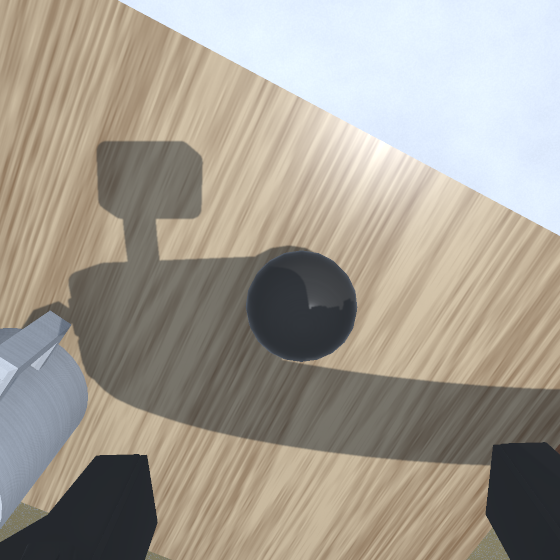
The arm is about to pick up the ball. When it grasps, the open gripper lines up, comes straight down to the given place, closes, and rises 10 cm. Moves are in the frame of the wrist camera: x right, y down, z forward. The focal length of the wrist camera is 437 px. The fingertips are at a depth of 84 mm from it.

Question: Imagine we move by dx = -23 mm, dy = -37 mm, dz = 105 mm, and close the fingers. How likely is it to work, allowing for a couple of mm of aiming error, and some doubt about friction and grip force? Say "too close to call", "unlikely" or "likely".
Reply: unlikely

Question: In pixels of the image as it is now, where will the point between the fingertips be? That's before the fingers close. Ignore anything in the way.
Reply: (244, 283)

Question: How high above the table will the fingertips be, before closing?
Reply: 36 mm

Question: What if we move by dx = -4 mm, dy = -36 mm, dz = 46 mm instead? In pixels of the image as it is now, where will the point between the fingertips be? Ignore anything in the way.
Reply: (292, 290)

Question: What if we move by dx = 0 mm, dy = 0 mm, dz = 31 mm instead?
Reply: (308, 428)

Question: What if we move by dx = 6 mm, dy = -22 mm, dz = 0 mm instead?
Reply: (352, 370)

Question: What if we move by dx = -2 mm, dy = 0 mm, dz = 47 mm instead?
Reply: (298, 411)
